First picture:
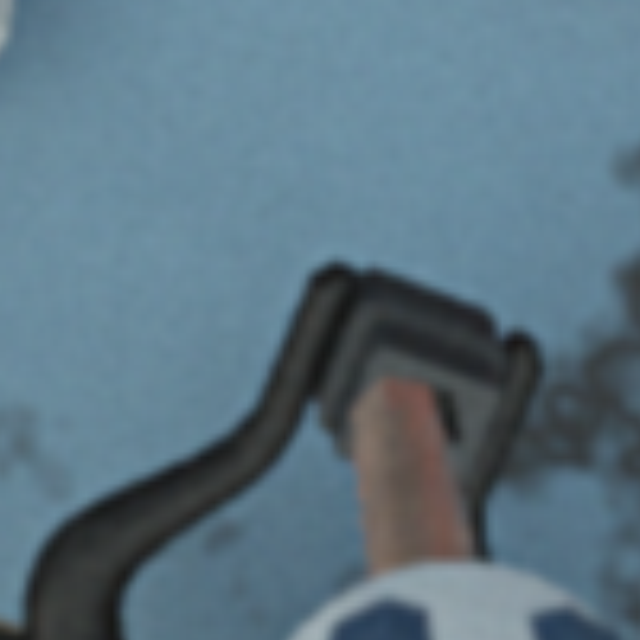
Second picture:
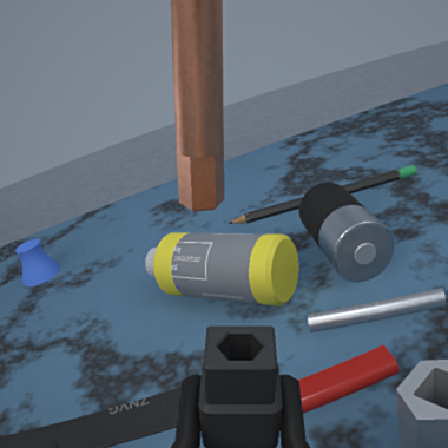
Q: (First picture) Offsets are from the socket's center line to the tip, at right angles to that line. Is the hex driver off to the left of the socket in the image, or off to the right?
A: It's off to the left.

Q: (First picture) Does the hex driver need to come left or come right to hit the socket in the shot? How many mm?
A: Right, 1.8 mm

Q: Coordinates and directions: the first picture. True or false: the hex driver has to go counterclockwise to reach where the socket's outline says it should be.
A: False.

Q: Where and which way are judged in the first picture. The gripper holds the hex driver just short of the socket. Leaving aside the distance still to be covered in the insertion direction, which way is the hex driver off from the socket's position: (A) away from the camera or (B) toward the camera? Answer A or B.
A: B

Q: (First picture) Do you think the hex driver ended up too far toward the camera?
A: Yes

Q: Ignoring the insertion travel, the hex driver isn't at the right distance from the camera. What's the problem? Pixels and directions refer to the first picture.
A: It's too close to the camera.
